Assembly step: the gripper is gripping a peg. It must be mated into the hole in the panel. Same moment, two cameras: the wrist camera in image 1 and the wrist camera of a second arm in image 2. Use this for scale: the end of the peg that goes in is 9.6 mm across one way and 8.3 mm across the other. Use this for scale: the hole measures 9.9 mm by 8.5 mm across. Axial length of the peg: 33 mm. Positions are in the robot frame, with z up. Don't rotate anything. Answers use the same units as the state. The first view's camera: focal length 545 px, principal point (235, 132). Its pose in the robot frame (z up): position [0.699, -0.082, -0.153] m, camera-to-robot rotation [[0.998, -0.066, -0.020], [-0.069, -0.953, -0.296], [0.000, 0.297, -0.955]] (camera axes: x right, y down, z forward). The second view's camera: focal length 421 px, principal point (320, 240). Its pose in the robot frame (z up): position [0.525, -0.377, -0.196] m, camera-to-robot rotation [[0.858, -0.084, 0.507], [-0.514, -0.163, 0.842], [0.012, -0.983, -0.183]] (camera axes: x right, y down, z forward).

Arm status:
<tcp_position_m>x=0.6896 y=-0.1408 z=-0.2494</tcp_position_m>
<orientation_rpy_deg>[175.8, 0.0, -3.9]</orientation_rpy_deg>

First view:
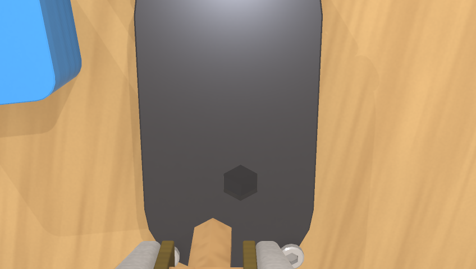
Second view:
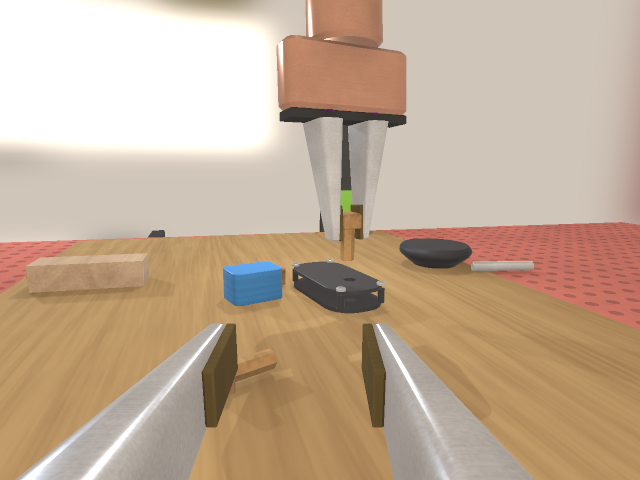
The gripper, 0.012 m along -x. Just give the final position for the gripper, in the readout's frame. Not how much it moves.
x=0.6776 y=-0.1408 z=-0.2494
